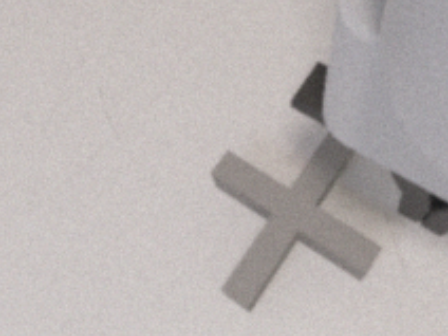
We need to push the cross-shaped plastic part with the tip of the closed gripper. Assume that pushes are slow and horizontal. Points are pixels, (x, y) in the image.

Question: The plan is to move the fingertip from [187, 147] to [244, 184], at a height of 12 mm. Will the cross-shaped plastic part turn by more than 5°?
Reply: No.
